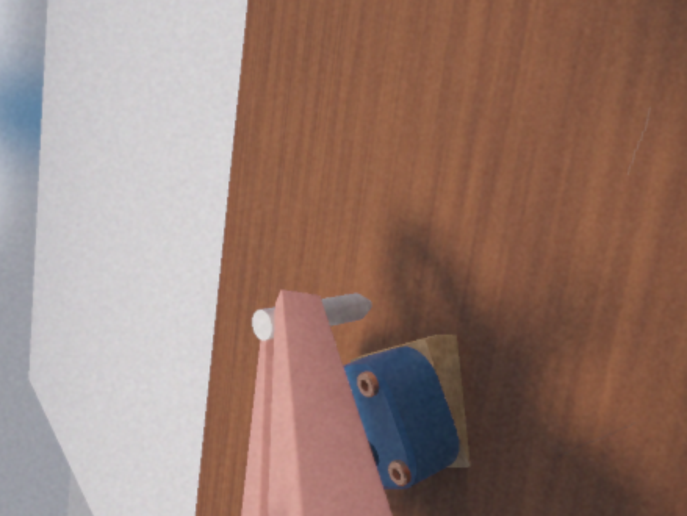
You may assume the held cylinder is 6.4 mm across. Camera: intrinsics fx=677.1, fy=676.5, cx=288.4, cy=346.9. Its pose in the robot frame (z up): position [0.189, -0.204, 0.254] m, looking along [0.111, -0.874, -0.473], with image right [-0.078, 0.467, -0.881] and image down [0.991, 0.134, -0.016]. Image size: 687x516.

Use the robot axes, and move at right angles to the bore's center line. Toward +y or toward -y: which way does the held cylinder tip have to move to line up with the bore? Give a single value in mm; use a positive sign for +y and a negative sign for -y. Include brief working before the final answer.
Move toward the bottom of the picture ≈ 34.6 mm, along [0.87, 0.39, -0.31]
Move away from the viewer ≈ 27.3 mm, along [0.40, -0.92, -0.03]
y: 34.6 × 0.39 + 27.3 × -0.92 = -11.6 mm
So: -11.6
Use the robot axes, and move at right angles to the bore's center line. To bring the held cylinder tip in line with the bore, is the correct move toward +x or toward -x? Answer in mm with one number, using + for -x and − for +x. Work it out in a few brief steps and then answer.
Move toward the bottom of the picture ≈ 34.6 mm, along [0.87, 0.39, -0.31]
Move away from the viewer ≈ 27.3 mm, along [0.40, -0.92, -0.03]
x: 34.6 × 0.87 + 27.3 × 0.4 = 41.0 mm
So: -41.0
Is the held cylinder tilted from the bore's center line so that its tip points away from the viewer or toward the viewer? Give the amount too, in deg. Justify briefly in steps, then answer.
Tip at (368,304)
30 mm back along its center line: (269,323)
If it were straight, that would be at (262,340)
The difference has a component of 11.6 px toward the viewer
At about 2.32 px/mm, that's 11.6 / 2.32 = 5.0 mm
Its back end leans asin(5.0 / 30) = 10° that way, so its tip points away from the viewer
So: 10 deg away
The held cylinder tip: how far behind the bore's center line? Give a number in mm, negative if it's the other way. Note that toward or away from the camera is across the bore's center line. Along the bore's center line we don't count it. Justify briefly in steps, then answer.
Tip at (368,304), bore at (368,453)
Gap along the axis ≈ 1.3 mm
Pushed straight in, it lands at (372,303)
Its miss has a component of 62.4 px toward the viewer
Scale that way ≈ 2.28 px/mm
Offset = 62.4 / 2.28 = 27.4 mm
So: -27.4
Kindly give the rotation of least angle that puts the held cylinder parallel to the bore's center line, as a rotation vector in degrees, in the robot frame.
[7, 8, -3]
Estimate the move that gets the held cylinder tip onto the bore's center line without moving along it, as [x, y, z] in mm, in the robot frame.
[40.9, -11.7, -11.6]
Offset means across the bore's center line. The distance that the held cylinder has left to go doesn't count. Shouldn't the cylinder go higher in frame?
No
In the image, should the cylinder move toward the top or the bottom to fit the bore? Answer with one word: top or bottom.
bottom
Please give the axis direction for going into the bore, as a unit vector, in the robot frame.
[-0.30, -0.09, -0.95]
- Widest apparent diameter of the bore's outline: 31 px
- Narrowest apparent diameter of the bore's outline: 16 px
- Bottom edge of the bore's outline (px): (374,468)
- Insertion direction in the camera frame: [0.82, -0.29, 0.50]
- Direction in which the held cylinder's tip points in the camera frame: [0.76, -0.17, 0.63]
